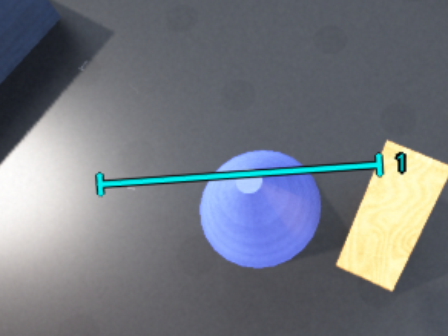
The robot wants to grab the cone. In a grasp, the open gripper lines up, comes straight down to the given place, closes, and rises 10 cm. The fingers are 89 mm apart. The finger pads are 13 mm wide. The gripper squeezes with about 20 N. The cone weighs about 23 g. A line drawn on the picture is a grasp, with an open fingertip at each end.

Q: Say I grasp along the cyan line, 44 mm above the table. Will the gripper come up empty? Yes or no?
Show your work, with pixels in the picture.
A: Open fingertips: (100, 184) and (379, 164)
Way in: clear.
Between the pads: nothing. They close 11 mm short of it.
Answer: Yes
